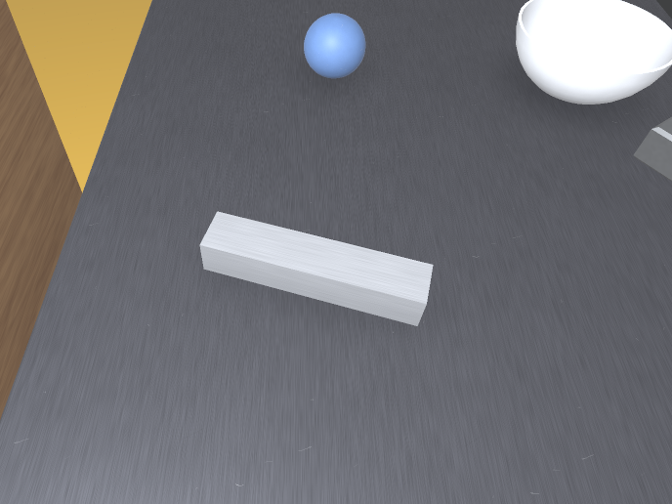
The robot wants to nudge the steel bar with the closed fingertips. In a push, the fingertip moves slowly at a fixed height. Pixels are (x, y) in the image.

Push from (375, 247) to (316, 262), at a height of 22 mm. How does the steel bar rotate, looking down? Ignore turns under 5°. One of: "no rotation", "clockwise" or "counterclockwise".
clockwise
